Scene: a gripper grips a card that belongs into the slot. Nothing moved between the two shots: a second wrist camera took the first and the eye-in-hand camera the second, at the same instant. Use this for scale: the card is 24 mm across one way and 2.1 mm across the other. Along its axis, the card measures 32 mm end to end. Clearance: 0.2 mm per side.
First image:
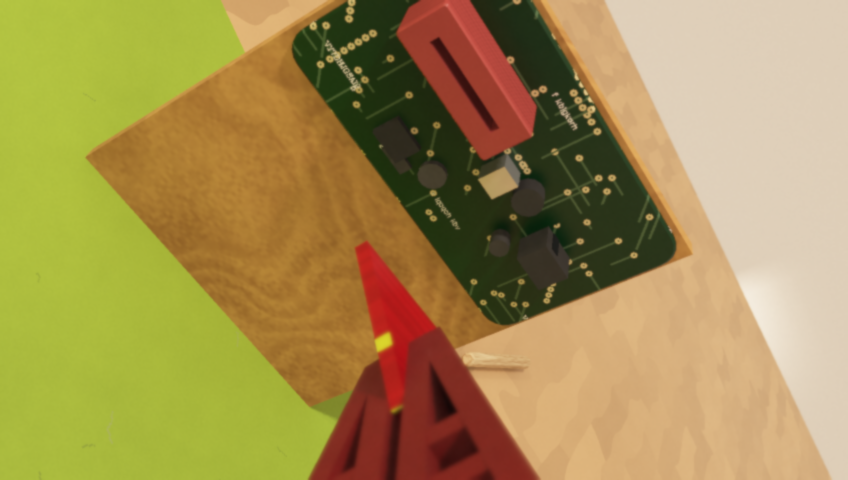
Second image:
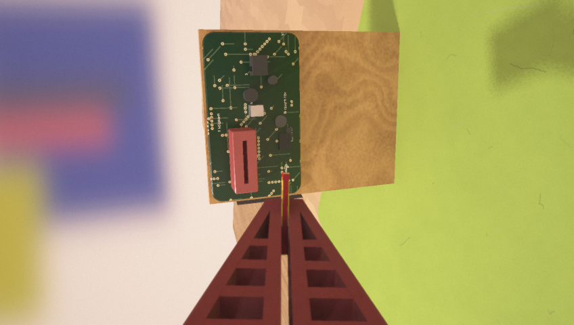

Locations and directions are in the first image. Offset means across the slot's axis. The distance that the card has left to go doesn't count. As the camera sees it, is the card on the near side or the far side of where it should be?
the near side
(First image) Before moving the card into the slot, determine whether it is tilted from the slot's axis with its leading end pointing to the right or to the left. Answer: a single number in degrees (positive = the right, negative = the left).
-21
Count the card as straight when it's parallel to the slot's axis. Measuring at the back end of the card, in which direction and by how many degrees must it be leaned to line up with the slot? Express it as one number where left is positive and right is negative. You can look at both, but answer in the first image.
+21°
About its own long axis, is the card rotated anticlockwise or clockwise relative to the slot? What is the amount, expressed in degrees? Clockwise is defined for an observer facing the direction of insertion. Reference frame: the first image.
Clockwise, 5°
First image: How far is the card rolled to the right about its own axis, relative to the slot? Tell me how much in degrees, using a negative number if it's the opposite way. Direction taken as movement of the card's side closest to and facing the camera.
5
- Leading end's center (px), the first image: (402, 294)
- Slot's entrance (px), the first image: (465, 86)
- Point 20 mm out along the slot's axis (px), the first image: (451, 129)
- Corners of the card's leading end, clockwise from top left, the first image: (354, 246), (366, 239), (445, 337), (433, 343)
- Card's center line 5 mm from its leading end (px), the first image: (407, 316)
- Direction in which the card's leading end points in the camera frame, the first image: [-0.19, -0.60, 0.78]
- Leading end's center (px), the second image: (283, 204)
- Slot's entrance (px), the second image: (245, 162)
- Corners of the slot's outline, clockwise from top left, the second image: (242, 140), (246, 140), (248, 183), (244, 183)
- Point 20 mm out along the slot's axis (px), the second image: (253, 170)
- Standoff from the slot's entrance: 74.5 mm
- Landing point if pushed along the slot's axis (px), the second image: (244, 163)
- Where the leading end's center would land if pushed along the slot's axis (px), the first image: (467, 82)
